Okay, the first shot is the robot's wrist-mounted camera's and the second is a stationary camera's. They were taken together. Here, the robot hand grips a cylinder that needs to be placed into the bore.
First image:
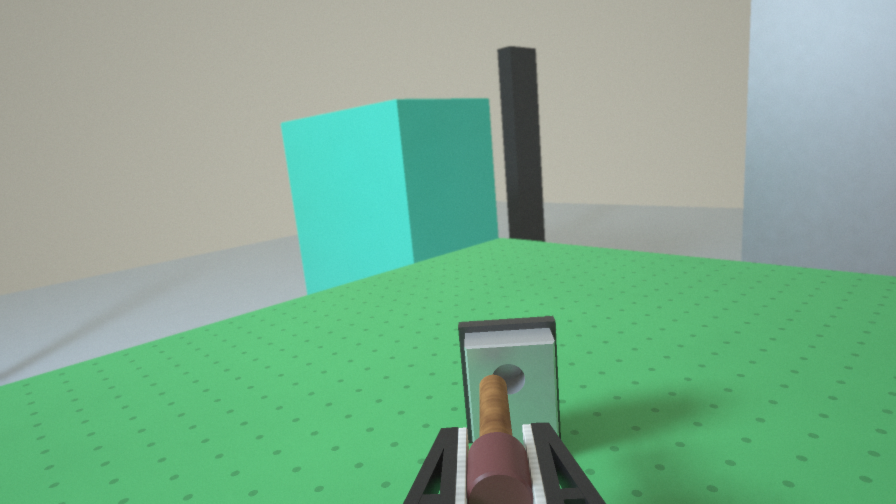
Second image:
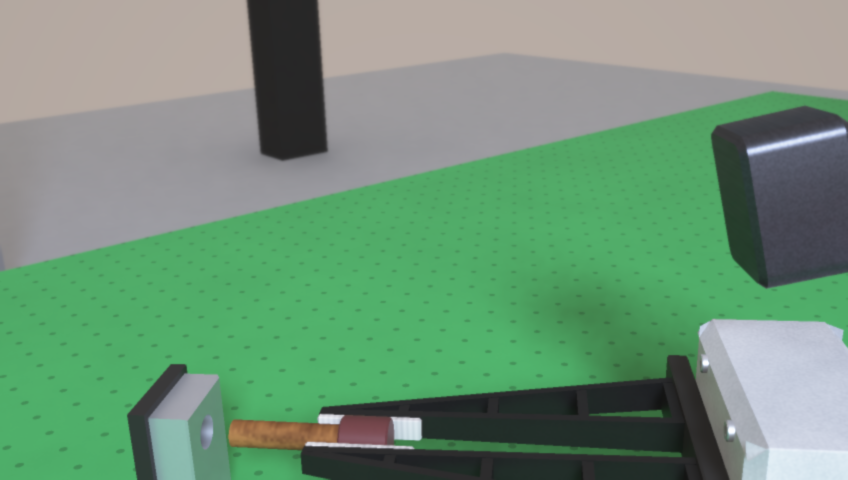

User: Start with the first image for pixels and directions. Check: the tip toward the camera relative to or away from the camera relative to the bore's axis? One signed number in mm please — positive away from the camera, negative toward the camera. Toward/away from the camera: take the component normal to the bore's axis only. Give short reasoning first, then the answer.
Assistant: The first image: tip at x=492, y=387, bore at x=508, y=379
The second image: tip at x=233, y=433, bore at x=206, y=431
Let g be the gap along the axis, d the offset away from the first image's camera, and s the offset to the right in the first image
s ≈ -4.5 mm
In the first image it looks 1.6 mm out along the axis: 0.46 g + 0.89 d + 0.03 s = 1.6
In the second image it looks 7.0 mm out along the axis: 0.94 g + 0.19 d + 0.29 s = 7.0
Solving: g = 9.4 mm, d = -2.9 mm
Answer: -2.9
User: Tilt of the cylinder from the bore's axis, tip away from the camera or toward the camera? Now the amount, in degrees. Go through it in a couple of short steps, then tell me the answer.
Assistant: Tip at x=492, y=387
30 mm back along its center line: x=497, y=456
If it were straight, that would be at x=498, y=456
The difference has a component of 0.1 px toward the camera
At about 4.25 px/mm, that's 0.1 / 4.25 = 0.0 mm
Its rear end leans asin(0.0 / 30) = 0° that way
Answer: 0°
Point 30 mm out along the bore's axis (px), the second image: x=311, y=436
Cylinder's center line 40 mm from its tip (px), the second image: x=378, y=440
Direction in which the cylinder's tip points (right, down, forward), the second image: [-0.99, -0.02, 0.14]
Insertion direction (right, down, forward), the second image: [-0.99, -0.02, 0.13]
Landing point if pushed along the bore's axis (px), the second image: x=199, y=431
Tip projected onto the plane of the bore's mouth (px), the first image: x=491, y=371
